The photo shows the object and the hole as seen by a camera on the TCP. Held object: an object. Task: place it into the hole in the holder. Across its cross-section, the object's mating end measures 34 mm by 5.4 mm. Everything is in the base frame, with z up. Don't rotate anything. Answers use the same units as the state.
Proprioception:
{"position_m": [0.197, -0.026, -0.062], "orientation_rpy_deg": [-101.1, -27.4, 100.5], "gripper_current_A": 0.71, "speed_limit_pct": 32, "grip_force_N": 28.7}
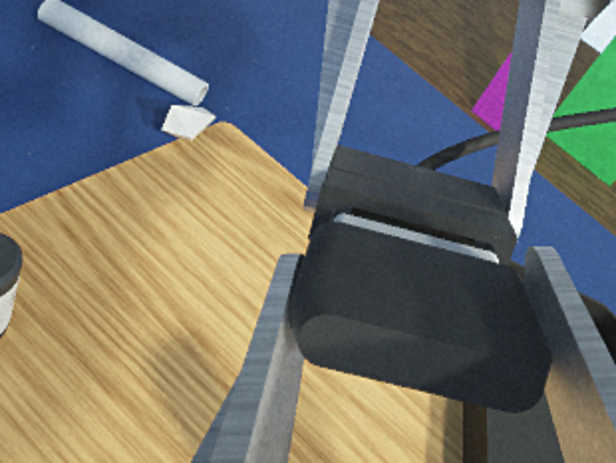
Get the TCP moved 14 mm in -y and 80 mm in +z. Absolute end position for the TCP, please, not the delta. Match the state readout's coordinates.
[0.197, -0.040, 0.018]
